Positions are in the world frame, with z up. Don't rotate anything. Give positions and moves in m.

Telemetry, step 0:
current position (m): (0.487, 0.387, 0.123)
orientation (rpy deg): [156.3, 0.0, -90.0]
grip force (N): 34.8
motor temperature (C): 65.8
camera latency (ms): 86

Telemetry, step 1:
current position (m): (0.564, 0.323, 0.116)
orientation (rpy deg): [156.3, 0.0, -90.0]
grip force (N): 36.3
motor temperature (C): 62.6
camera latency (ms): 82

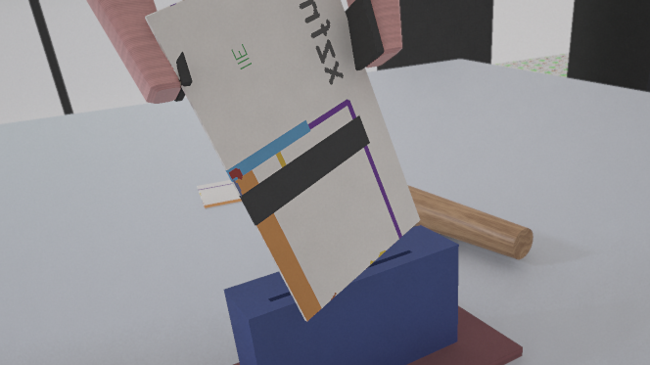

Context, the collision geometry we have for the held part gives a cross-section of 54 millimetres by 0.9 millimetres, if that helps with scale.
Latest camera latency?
82 ms
